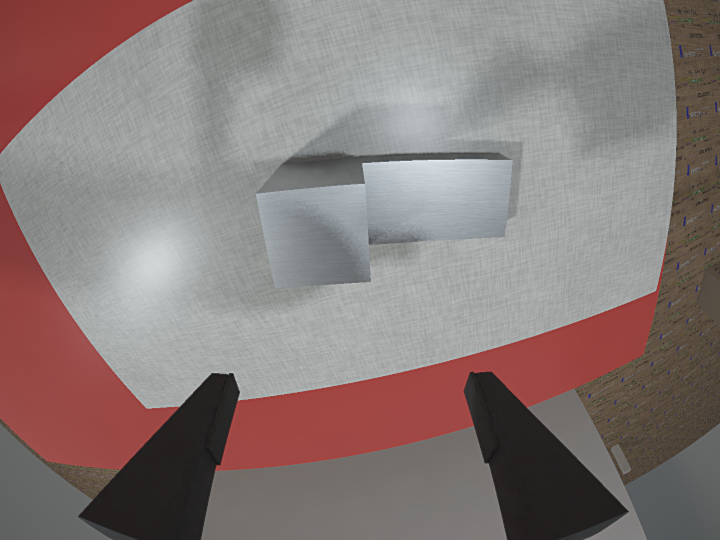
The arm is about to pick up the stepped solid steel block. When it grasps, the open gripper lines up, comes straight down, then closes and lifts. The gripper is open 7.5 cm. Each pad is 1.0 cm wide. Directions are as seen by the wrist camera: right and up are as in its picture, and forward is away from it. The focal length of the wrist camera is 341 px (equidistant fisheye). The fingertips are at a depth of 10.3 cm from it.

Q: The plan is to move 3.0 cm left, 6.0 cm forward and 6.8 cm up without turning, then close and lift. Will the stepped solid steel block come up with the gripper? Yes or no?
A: Yes
